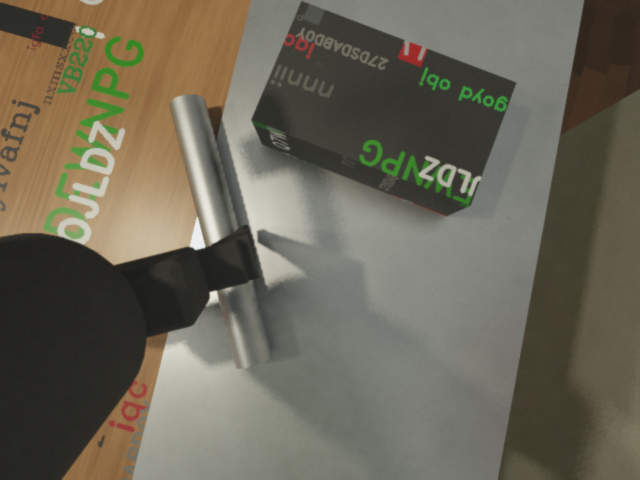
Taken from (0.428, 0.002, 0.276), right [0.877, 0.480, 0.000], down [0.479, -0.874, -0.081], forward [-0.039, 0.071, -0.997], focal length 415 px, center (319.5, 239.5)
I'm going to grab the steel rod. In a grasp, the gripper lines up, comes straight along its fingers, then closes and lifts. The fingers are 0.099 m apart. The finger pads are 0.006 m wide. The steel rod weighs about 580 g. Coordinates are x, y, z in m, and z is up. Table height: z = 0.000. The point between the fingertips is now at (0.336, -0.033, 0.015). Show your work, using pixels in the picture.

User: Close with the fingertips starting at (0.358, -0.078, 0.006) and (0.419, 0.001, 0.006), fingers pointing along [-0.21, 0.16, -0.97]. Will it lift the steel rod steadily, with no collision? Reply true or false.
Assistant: Open fingertips: (164, 331) and (306, 268)
Their height above the table: 0.006 m
Way in: clear.
The fingers overlap it by 0.019 m from their tips.
Width at the pads: 0.024 m
Once gripped, the pads press on it about 10° from head-on.
Weight: about 580 g
Center of mass: (219, 229)
That's more twist than the pads can resist.
Answer: false
